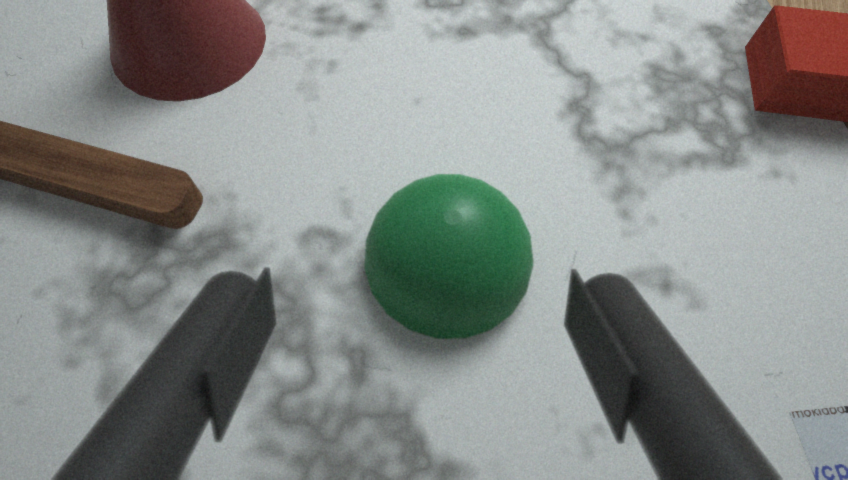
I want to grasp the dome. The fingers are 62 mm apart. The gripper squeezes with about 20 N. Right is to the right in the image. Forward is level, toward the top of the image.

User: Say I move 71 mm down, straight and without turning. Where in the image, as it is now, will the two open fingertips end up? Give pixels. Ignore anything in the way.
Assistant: (326, 371) and (513, 372)

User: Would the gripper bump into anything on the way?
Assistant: Yes

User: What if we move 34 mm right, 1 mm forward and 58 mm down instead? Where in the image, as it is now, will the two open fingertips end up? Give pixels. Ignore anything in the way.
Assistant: (429, 358) and (629, 359)

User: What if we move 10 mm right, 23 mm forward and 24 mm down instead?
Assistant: (342, 245) and (571, 246)

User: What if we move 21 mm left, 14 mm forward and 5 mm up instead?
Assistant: (177, 224) and (466, 225)

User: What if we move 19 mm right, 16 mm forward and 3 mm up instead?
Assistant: (367, 220) and (649, 222)
